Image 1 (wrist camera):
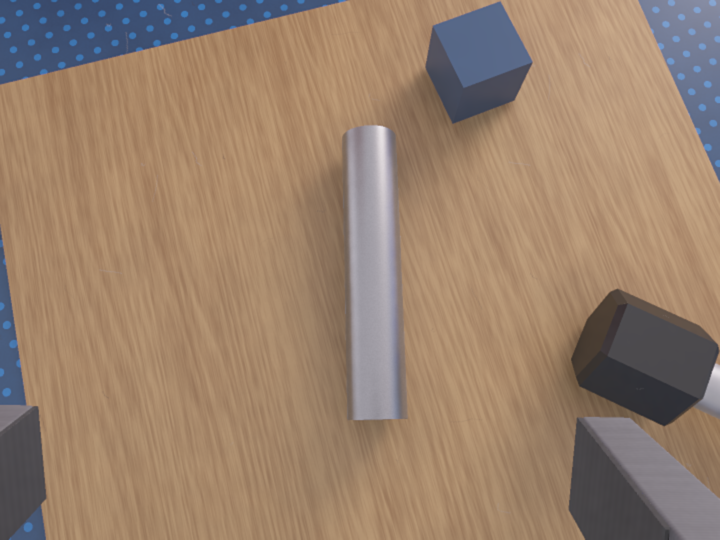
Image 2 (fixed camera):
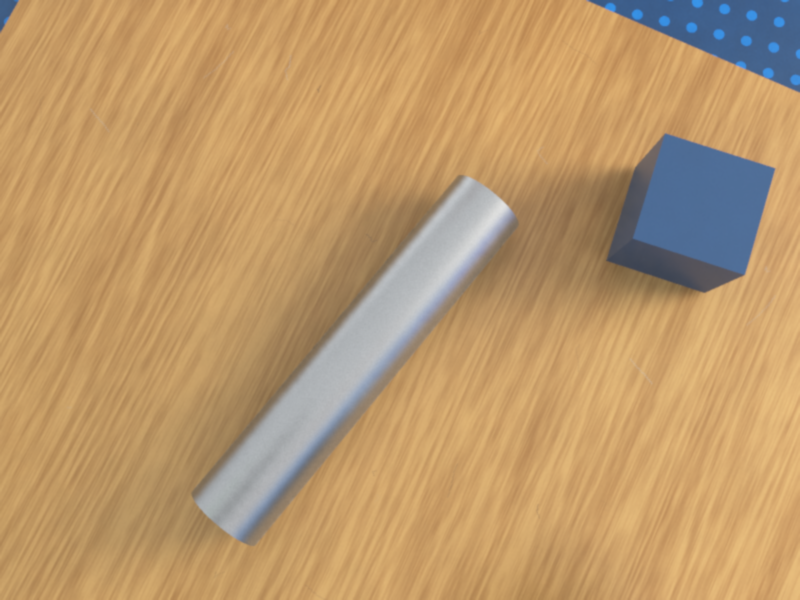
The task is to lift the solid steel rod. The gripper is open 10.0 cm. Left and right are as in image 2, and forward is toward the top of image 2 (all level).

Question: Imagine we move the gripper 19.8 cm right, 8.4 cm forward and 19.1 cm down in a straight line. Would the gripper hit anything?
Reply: No
